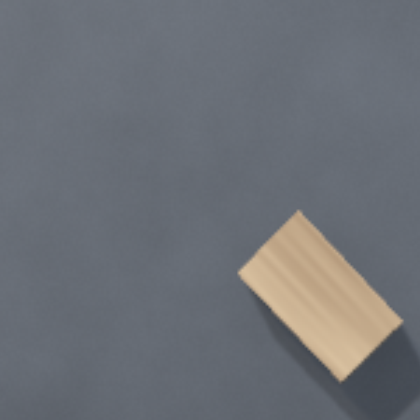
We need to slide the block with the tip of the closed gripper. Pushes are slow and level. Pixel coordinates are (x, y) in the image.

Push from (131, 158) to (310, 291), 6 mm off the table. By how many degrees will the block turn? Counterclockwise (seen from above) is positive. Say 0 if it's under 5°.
0
